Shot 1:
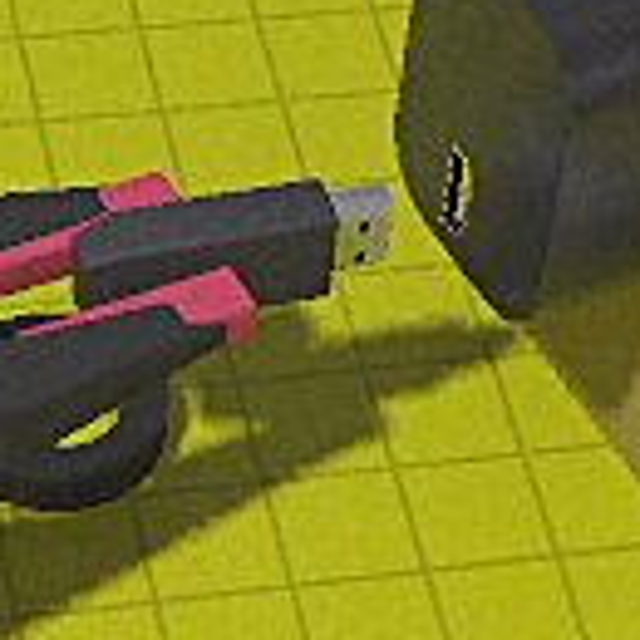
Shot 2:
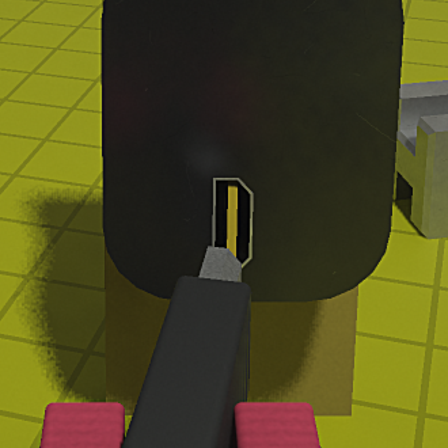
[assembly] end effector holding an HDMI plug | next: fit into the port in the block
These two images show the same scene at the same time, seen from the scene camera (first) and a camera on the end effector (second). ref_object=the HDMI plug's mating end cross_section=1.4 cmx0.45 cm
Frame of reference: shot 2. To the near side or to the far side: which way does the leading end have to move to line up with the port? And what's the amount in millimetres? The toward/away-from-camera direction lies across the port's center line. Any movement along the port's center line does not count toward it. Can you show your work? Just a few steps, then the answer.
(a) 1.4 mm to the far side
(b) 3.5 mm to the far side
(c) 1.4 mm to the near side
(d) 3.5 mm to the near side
Shot 2: leading end at (224, 293), port at (232, 226)
Shot 1: leading end at (385, 227), port at (457, 194)
Let g be the gap along the axis, d the offset away from shot 2's camera, and s the offset to the right in shot 2
s ≈ -2.1 mm
In shot 2 it looks 8.5 mm out along the axis: 0.5 g + 0.87 d + 0.01 s = 8.5
In shot 1 it looks 11.5 mm out along the axis: 0.9 g + 0.3 d - 0.31 s = 11.5
Solving: g = 10.9 mm, d = 3.5 mm
Answer: d
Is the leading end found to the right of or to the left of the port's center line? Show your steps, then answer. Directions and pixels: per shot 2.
Leading end at (224, 293), port at (232, 226)
Gap along the axis ≈ 10.7 mm
Pushed straight in, it lands at (220, 250)
Its miss has a component of 14.7 px left
Scale that way ≈ 7.02 px/mm
Offset = 14.7 / 7.02 = 2.1 mm
Answer: Left
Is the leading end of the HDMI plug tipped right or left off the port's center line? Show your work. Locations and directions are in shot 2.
Leading end at (224, 293)
20 mm back along its center line: (199, 389)
If it were straight, that would be at (233, 389)
The difference has a component of 34.0 px left
At about 8.46 px/mm, that's 34.0 / 8.46 = 4.0 mm
Its rear end leans asin(4.0 / 20) = 12° that way, so its leading end points right
Answer: Right
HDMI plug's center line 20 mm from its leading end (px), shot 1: (252, 249)
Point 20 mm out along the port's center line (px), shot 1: (337, 233)
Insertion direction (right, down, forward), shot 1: [0.87, -0.31, 0.38]
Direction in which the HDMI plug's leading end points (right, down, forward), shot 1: [0.95, -0.18, 0.25]
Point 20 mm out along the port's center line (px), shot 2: (242, 307)
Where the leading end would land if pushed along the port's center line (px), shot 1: (448, 206)
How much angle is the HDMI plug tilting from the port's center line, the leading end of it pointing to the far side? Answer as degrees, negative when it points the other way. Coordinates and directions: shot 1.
-8
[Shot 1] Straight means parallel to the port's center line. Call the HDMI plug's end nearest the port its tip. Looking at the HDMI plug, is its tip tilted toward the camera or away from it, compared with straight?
toward
